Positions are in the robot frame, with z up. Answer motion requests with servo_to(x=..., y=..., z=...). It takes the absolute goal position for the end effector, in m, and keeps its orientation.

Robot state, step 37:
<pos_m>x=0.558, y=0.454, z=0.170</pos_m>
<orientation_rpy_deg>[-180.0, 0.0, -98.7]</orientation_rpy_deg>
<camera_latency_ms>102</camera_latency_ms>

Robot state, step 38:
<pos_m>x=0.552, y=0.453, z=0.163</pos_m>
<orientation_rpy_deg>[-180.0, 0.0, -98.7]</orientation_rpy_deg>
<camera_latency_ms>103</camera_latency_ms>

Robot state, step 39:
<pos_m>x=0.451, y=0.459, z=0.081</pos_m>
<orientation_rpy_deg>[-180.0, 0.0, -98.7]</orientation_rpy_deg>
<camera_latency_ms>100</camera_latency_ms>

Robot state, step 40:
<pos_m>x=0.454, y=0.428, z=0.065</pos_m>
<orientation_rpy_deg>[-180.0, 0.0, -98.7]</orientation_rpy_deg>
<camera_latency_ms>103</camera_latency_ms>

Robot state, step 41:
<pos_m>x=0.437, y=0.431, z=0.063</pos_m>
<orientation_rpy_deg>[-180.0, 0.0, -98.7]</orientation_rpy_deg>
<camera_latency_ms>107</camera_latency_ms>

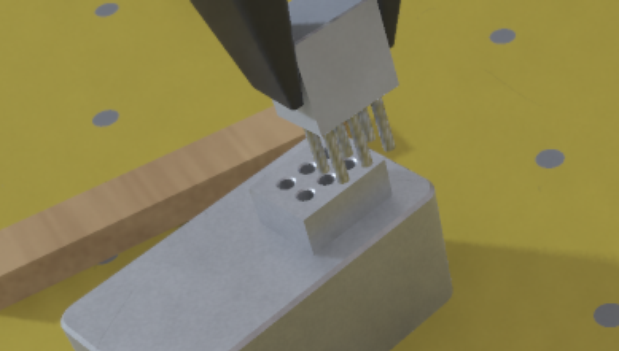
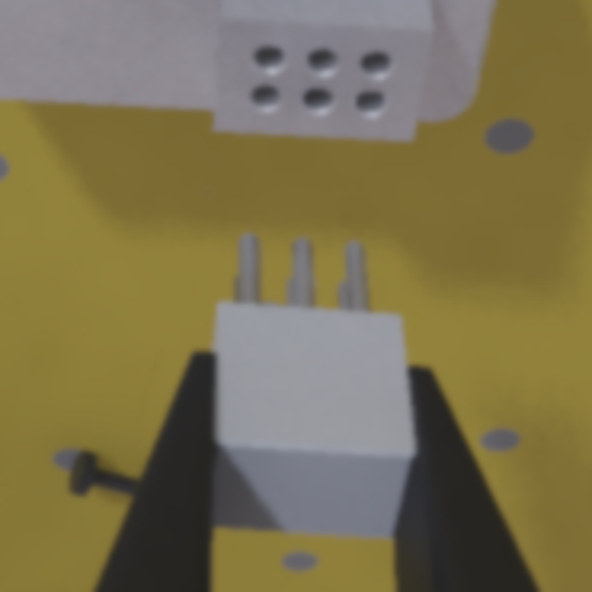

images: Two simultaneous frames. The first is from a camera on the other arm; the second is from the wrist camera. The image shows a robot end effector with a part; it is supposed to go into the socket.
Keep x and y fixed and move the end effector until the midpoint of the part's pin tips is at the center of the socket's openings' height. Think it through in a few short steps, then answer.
Now at x=0.437, y=0.431, z=0.063
Move by x=0.000, y=0.000, z=-0.011
x: 0.437 + 0.000 = 0.437
y: 0.431 + 0.000 = 0.431
z: 0.063 - 0.011 = 0.052
Answer: servo_to(x=0.437, y=0.431, z=0.052)
